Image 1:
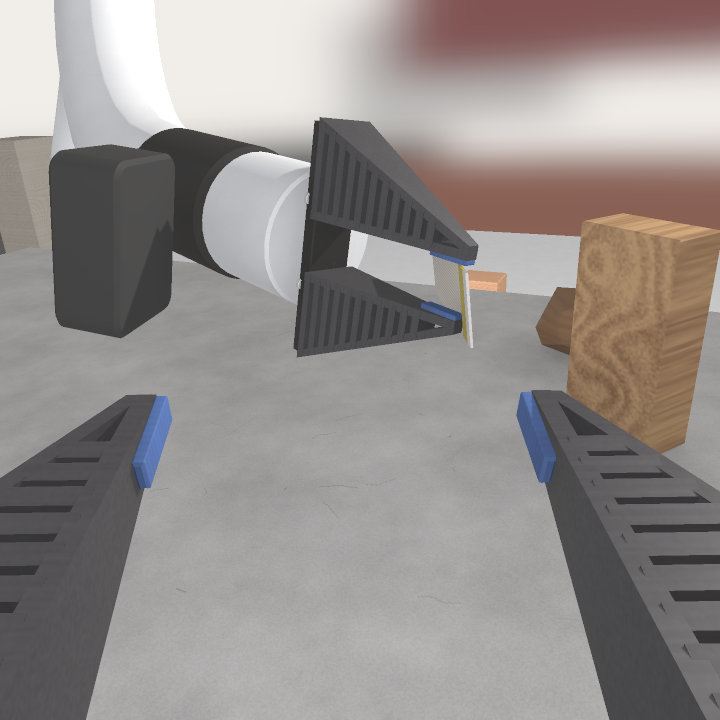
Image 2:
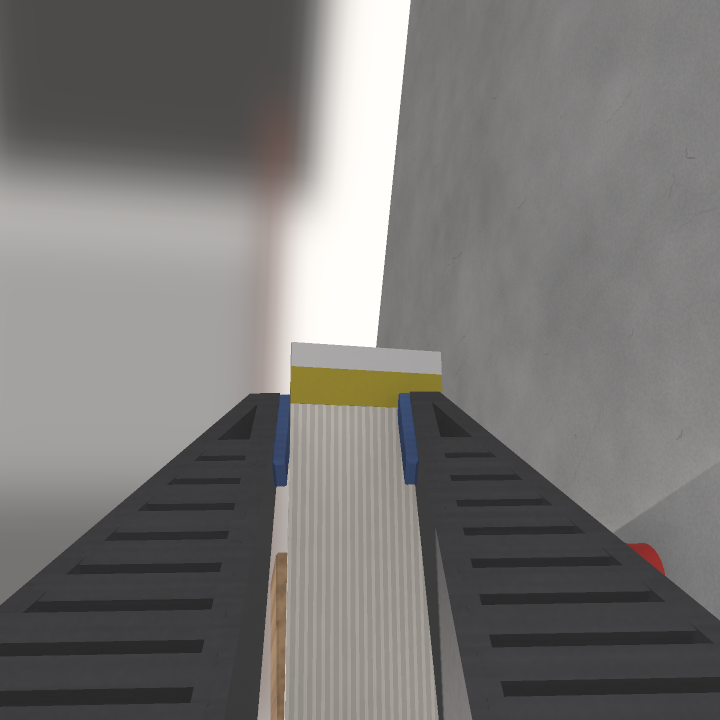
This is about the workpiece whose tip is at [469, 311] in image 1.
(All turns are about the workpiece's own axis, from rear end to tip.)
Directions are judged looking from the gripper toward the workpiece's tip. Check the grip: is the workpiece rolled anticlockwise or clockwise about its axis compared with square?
clockwise
